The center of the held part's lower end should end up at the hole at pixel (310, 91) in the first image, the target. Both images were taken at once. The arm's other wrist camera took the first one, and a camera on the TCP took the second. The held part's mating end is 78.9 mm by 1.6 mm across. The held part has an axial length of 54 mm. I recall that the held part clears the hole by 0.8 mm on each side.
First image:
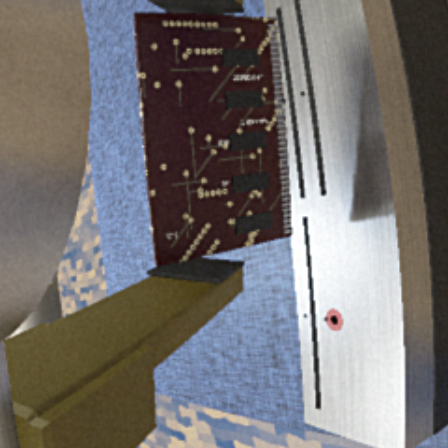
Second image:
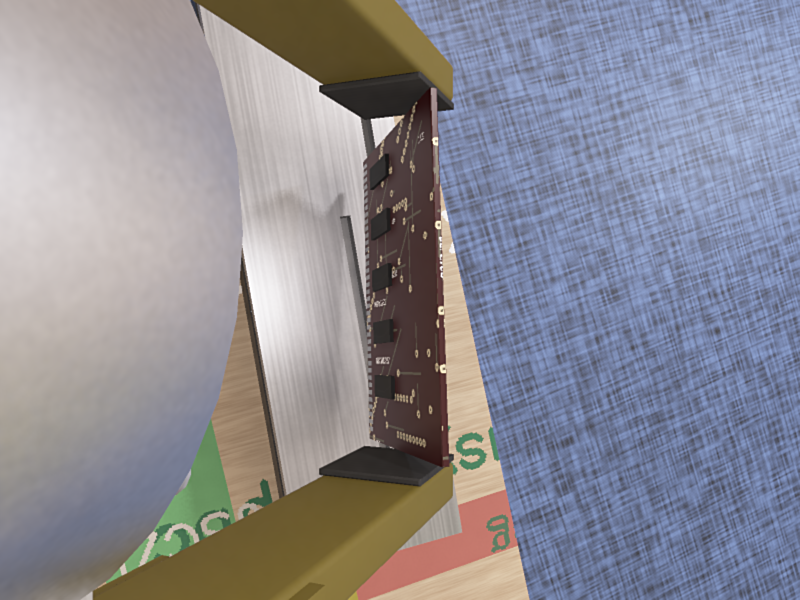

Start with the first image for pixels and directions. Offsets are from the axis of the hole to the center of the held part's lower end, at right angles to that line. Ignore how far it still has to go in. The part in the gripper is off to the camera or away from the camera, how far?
To the camera, 4.7 mm.

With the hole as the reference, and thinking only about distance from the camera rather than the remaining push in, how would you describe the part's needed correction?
Further from the camera

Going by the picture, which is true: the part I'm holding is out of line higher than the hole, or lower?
lower

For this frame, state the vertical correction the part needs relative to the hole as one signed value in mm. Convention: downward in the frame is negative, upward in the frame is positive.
+14.1 mm

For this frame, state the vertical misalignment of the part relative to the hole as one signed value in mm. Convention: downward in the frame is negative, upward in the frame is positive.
-14.1 mm

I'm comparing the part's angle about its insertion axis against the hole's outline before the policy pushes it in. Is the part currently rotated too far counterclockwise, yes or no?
No.

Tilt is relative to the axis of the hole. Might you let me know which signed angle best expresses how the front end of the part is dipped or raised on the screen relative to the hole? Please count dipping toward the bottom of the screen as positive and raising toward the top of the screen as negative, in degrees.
-6°

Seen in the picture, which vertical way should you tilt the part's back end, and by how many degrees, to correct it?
Up, 6°

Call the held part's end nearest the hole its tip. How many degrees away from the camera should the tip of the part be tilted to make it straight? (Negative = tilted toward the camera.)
3°
